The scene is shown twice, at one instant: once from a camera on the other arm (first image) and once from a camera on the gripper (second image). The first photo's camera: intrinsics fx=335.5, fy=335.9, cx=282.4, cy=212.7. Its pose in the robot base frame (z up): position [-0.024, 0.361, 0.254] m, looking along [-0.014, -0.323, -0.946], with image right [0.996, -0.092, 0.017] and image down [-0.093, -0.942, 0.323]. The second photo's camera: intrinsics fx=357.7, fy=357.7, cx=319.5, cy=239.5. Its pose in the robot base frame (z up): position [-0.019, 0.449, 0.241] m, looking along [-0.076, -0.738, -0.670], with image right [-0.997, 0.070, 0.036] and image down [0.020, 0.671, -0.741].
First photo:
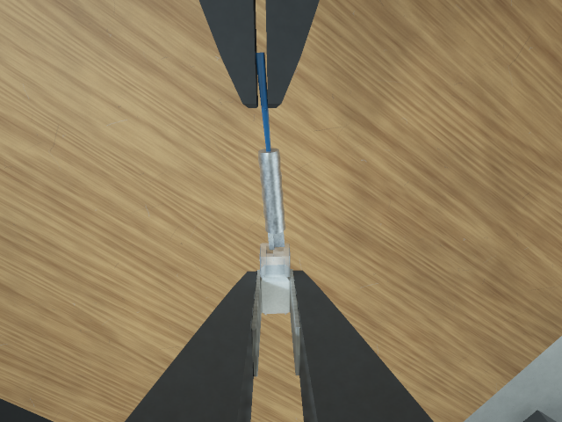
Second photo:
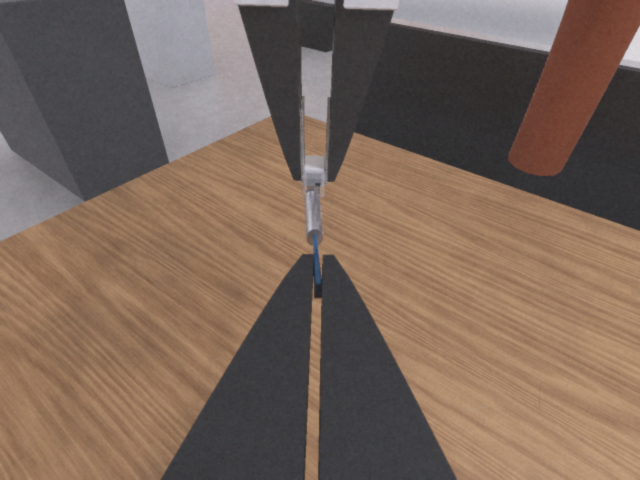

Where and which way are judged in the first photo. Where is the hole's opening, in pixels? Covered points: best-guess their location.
(274, 249)
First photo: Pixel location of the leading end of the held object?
(277, 246)
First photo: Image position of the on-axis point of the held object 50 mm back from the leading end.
(263, 93)
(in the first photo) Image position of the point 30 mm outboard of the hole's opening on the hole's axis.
(273, 163)
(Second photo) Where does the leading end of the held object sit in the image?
(311, 191)
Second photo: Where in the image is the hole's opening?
(313, 188)
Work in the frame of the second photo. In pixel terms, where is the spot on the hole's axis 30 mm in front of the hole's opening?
(311, 229)
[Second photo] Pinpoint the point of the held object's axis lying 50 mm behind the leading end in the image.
(316, 268)
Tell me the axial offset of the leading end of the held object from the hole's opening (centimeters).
0.06 cm
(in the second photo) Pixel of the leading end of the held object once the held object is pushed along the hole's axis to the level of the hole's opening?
(311, 190)
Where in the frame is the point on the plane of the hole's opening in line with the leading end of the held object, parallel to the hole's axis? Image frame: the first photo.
(277, 247)
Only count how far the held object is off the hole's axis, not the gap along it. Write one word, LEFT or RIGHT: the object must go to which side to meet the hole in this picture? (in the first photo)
LEFT
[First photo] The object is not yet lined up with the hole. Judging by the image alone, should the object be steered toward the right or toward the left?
Toward the left
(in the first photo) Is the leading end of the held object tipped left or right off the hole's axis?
Right
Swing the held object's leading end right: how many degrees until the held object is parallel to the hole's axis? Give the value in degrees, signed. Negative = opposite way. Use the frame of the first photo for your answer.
-4
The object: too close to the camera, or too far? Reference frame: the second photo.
Too far
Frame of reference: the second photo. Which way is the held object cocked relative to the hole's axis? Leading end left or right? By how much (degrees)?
Left, 4°
